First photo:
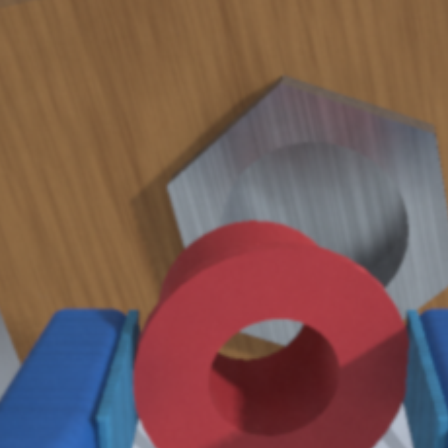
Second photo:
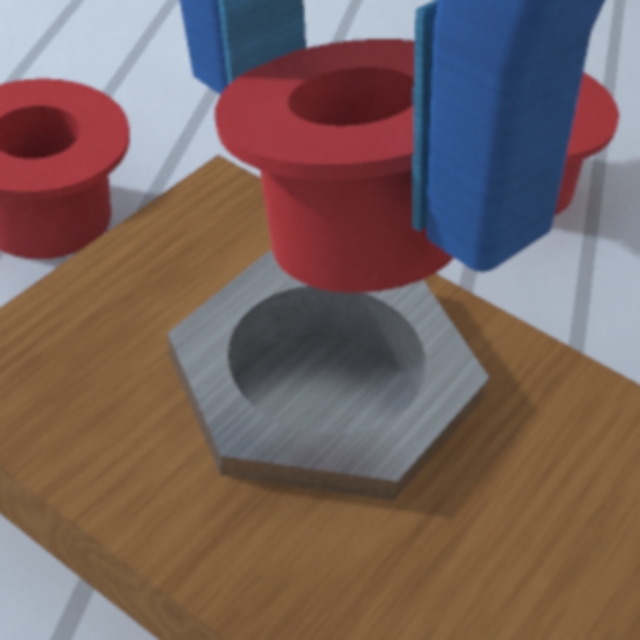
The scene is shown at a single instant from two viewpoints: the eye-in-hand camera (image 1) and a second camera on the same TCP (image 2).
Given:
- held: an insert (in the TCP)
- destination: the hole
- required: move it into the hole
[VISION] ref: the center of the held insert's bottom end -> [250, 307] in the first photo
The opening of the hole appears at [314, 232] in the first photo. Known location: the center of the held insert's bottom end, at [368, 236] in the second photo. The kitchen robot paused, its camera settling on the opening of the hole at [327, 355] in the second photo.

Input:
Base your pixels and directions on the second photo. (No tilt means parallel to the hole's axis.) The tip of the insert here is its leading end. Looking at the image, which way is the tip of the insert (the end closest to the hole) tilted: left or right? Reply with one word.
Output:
right
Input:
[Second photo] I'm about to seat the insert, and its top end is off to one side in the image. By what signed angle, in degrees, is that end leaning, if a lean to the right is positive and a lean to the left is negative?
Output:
-11°
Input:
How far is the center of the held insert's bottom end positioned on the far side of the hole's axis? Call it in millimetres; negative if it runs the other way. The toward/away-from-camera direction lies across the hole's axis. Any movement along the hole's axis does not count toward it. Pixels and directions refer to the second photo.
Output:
-6.6
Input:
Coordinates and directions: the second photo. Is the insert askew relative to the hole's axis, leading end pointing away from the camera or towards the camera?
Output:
towards
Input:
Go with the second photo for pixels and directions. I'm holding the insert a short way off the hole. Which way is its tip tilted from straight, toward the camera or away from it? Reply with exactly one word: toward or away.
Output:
toward
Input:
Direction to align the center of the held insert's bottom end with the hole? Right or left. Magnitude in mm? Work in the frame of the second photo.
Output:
3.7 mm left
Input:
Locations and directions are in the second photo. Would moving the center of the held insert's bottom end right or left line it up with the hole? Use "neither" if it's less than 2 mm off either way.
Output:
left
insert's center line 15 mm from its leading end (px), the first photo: [267, 358]
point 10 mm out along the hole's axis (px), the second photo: [332, 309]
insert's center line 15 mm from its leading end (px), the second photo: [357, 134]
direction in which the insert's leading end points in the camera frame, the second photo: [0.11, 0.83, 0.54]
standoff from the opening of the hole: 31.1 mm
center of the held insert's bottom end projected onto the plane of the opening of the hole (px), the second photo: [348, 390]
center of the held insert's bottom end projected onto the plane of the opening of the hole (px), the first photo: [269, 219]
